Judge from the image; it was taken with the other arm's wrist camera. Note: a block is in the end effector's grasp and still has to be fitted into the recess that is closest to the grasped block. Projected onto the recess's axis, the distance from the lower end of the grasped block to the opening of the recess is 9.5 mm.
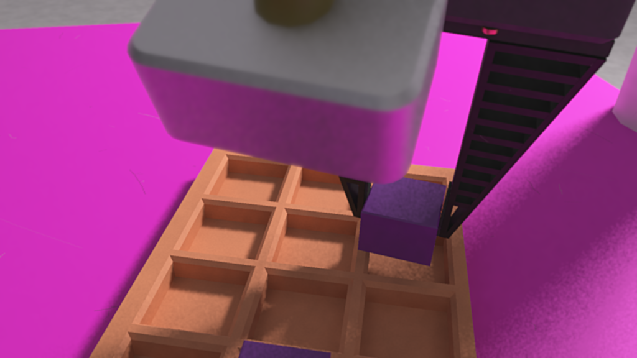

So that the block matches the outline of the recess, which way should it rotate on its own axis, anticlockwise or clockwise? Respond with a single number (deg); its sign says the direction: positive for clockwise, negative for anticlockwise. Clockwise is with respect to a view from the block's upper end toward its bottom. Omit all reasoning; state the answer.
-9
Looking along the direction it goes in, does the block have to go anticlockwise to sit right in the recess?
Yes
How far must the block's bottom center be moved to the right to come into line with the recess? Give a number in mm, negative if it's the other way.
5.2
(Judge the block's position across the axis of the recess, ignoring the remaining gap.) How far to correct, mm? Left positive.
-5.2 mm
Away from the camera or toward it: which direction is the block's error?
Toward the camera.
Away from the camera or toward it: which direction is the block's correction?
Away from the camera.
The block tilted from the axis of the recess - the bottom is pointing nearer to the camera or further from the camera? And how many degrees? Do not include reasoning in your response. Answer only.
0°
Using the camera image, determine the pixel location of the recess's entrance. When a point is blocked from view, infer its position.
(409, 248)
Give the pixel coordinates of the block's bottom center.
(399, 236)
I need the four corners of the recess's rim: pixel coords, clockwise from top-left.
(373, 220), (446, 229), (450, 281), (367, 271)
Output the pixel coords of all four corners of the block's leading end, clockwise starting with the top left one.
(374, 209), (437, 223), (428, 266), (359, 250)
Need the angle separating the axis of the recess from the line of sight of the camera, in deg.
49°
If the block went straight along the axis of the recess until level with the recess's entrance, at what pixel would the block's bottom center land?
(397, 251)
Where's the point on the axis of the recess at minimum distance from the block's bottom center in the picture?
(411, 233)
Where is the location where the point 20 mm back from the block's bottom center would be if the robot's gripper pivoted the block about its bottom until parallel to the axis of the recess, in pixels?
(404, 201)
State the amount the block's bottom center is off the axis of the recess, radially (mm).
6.2 mm
